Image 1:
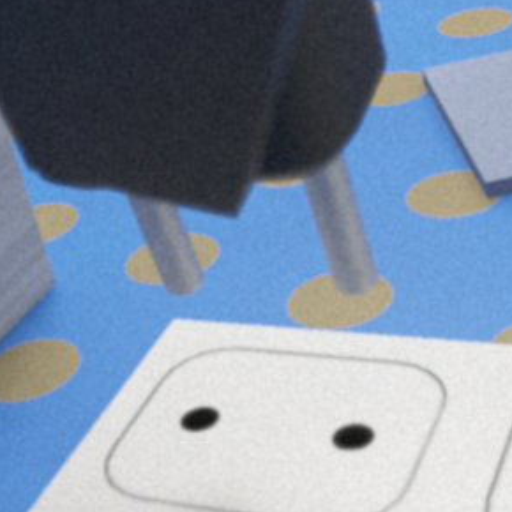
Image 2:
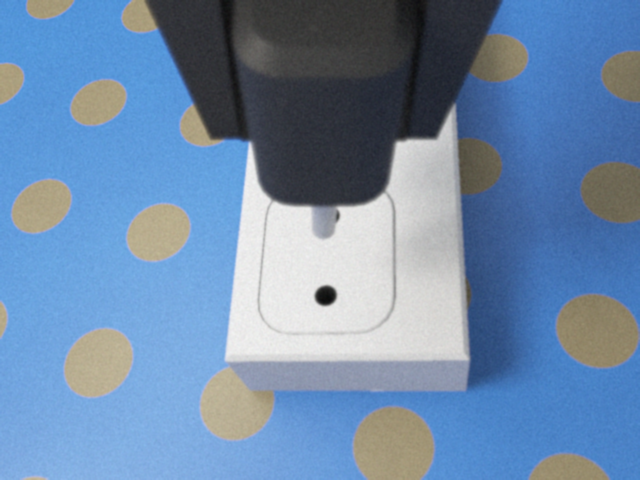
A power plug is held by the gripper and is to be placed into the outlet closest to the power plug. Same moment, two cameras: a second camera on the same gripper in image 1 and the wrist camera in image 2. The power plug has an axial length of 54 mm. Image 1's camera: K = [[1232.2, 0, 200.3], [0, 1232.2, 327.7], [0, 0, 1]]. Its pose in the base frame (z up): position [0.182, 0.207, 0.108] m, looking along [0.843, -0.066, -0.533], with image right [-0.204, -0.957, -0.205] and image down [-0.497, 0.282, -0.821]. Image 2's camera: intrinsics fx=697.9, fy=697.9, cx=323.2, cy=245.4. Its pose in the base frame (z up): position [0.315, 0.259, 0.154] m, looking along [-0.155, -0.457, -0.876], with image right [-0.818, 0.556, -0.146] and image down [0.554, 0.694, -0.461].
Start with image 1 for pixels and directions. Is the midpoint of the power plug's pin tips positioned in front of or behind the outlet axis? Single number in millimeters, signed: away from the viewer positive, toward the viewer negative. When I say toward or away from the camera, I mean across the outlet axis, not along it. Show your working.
Image 1: tip at (269, 285), outlet at (274, 427)
Image 2: tip at (323, 184), outlet at (327, 254)
Let g be the gap along the axis, d the offset away from image 1's camera, and s the offset to the right in image 1
s ≈ 2.7 mm
In image 1 it looks 14.2 mm out along the axis: 0.79 g + 0.61 d - 0.01 s = 14.2
In image 2 it looks 3.3 mm across the axis (right is positive): -0.98 d - 0.19 s = 3.3
Solving: g = 21.0 mm, d = -3.9 mm
=> -3.9
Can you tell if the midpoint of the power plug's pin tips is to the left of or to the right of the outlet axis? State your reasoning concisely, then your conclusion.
Tip at (269, 285), outlet at (274, 427)
Gap along the axis ≈ 20.9 mm
Pushed straight in, it lands at (302, 443)
Its miss has a component of 24.3 px to the right
Scale that way ≈ 8.91 px/mm
Offset = 24.3 / 8.91 = 2.7 mm
=> Right
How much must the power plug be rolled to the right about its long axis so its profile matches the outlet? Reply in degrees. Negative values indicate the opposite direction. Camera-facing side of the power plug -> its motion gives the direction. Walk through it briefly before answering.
Across its tip, its midline runs from (169, 286) to (378, 284)
Matched to the outlet, that would run from (170, 283) to (377, 287)
So it's rolled about 2° to the right
=> -2
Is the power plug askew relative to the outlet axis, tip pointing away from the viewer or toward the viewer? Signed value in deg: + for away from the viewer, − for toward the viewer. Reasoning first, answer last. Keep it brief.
Tip at (269, 285)
10 mm back along its center line: (241, 207)
If it were straight, that would be at (251, 199)
The difference has a component of 5.0 px toward the viewer
At about 4.7 px/mm, that's 5.0 / 4.7 = 1.1 mm
Its rear end leans asin(1.1 / 10) = 6° that way, so its tip points away from the viewer
=> 6
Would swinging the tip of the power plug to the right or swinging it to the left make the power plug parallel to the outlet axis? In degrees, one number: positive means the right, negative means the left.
-6
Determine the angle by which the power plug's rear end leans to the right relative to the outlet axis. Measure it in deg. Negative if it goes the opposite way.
-6
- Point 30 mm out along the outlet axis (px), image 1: (222, 196)
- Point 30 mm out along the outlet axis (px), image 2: (303, 178)
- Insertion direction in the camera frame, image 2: [0.15, 0.46, 0.88]
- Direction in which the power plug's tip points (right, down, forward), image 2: [0.00, 0.42, 0.91]
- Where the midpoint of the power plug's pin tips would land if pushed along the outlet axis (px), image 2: (337, 236)
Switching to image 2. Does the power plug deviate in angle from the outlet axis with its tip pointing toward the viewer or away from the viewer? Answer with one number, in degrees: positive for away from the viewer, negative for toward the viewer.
5
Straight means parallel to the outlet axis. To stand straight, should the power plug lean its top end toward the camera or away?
away
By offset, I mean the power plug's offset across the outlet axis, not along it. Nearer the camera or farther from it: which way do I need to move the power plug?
Nearer the camera.
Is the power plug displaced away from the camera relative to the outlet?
Yes
